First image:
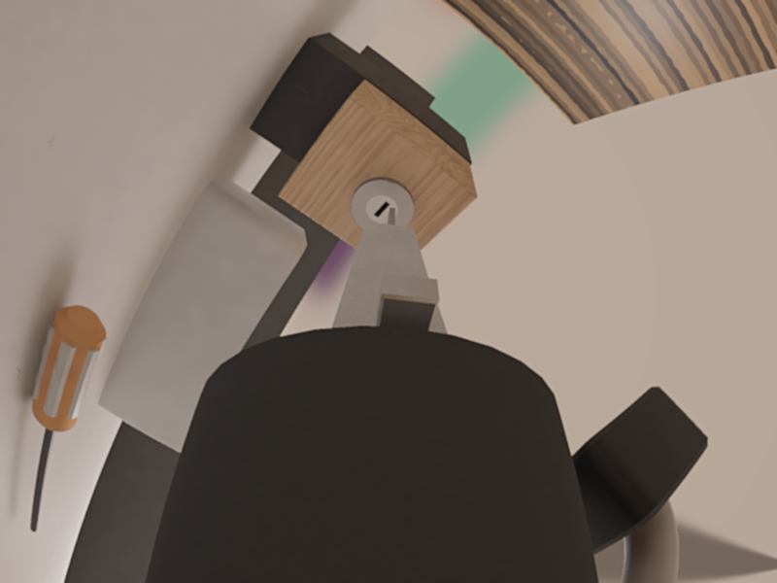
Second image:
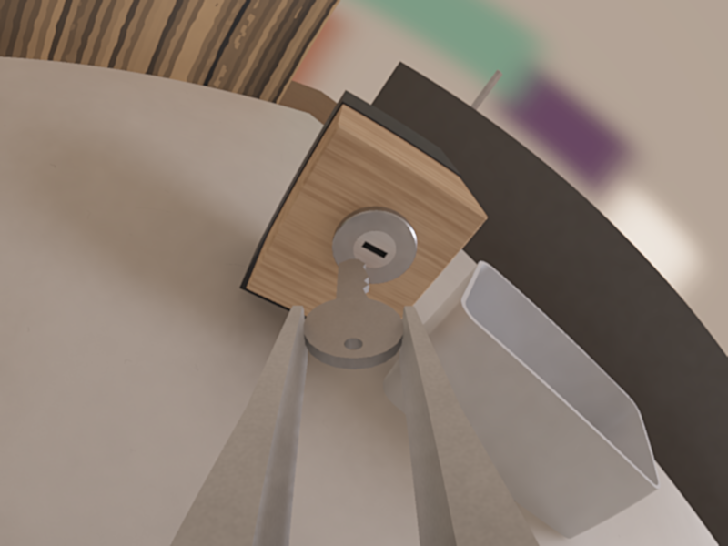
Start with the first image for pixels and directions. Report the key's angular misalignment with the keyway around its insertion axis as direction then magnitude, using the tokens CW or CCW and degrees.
CCW 31
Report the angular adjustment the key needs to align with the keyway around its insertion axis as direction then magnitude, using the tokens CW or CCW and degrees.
CW 31
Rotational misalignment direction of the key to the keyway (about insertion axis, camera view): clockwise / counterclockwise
counterclockwise
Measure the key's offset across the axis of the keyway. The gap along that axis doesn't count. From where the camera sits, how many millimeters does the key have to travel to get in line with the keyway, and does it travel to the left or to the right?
4.4 mm, to the left
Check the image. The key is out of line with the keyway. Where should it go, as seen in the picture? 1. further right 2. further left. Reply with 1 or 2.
2
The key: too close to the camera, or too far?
Too close
